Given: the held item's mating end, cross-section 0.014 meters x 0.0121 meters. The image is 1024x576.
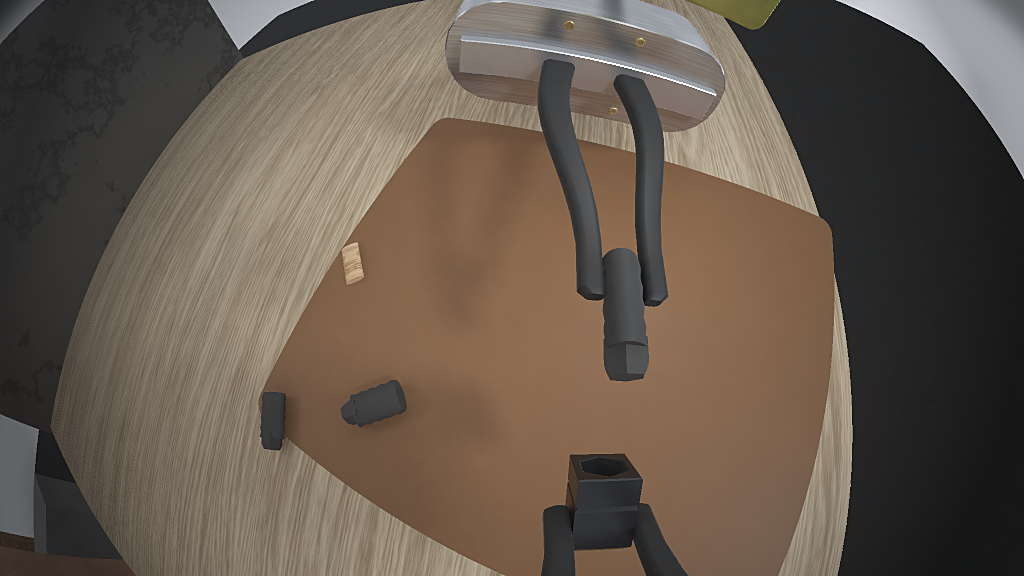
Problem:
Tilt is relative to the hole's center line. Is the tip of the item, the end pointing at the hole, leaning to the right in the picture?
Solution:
Yes
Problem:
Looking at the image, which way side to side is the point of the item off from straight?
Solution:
Right
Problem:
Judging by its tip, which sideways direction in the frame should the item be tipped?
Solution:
Left
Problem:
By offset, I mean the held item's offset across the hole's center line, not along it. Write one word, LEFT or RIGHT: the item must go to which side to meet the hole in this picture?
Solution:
LEFT
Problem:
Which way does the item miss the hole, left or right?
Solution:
right
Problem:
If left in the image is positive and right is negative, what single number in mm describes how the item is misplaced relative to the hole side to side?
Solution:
-4.0 mm
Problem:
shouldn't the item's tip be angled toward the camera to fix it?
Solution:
no
